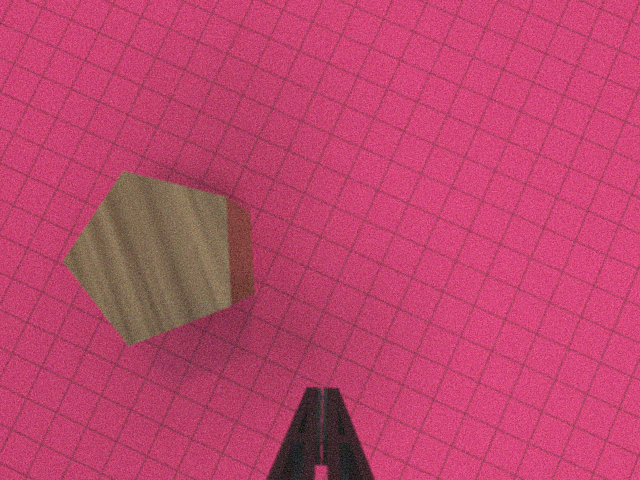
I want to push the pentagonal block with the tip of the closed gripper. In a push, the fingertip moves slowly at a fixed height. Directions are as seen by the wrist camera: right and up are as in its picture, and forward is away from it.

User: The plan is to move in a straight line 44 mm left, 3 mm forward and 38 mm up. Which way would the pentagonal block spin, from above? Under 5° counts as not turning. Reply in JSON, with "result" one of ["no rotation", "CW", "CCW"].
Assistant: {"result": "no rotation"}
